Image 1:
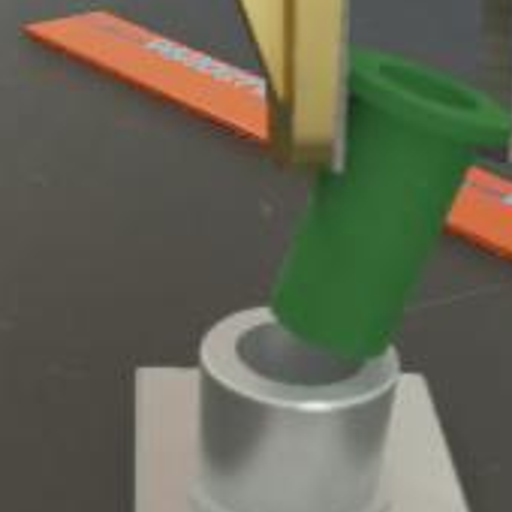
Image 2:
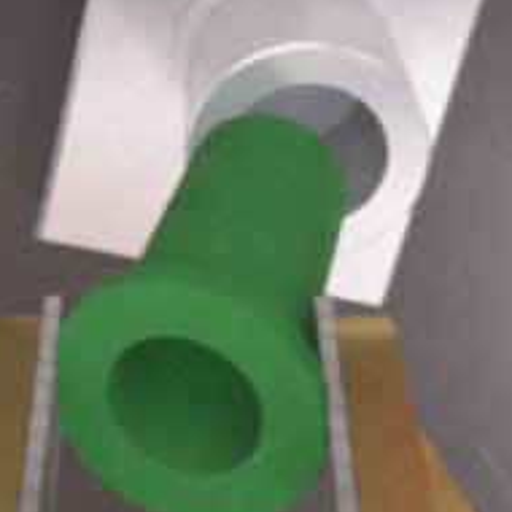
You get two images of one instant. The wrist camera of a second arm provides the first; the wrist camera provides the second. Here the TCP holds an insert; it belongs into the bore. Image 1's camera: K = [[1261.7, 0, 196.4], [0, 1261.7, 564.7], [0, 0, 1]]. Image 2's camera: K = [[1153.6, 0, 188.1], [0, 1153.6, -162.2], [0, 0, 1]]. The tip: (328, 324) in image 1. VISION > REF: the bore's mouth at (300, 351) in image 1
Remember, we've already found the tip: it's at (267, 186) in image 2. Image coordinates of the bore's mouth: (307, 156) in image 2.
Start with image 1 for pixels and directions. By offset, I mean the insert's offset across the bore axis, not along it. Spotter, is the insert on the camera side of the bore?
No
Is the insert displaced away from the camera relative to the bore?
Yes
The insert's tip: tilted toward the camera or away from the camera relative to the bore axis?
Toward
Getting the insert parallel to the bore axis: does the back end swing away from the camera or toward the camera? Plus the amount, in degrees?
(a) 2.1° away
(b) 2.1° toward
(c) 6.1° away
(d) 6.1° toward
d
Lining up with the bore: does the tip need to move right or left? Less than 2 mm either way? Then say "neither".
Left
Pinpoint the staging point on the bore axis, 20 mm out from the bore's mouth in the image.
(317, 205)
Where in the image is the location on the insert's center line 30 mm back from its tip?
(423, 100)
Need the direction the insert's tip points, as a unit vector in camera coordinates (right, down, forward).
[-0.31, 0.77, 0.55]
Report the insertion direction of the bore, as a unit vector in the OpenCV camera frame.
[-0.05, 0.77, 0.63]
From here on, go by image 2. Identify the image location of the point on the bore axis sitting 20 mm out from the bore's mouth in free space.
(330, 279)
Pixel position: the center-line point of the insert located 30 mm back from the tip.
(188, 392)
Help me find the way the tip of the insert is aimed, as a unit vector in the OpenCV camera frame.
[0.27, -0.26, 0.93]
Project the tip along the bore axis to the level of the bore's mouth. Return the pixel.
(266, 173)
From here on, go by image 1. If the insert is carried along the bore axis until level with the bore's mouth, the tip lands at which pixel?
(326, 341)
